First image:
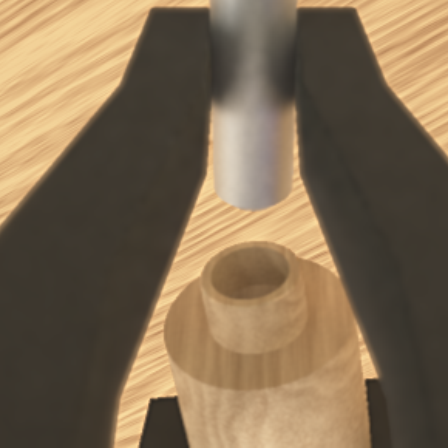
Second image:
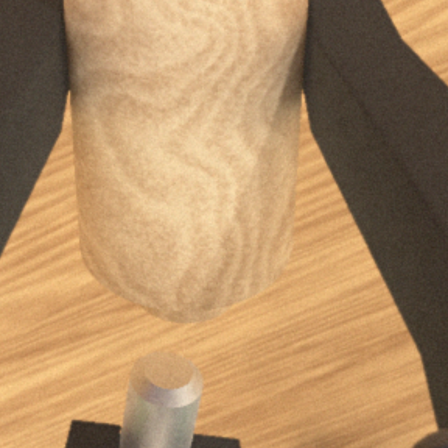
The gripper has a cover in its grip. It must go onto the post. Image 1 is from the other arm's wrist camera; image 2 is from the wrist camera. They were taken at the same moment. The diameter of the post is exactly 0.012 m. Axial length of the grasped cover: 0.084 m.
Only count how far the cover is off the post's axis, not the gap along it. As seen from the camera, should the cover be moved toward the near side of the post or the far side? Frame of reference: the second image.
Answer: near
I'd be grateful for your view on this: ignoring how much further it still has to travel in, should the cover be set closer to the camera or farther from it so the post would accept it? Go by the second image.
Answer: closer
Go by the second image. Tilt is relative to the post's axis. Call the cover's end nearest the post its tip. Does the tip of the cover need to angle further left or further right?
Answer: Further left
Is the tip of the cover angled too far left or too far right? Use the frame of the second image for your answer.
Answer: Too far right
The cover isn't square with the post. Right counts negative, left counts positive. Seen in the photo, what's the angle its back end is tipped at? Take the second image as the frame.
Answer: 8.0°
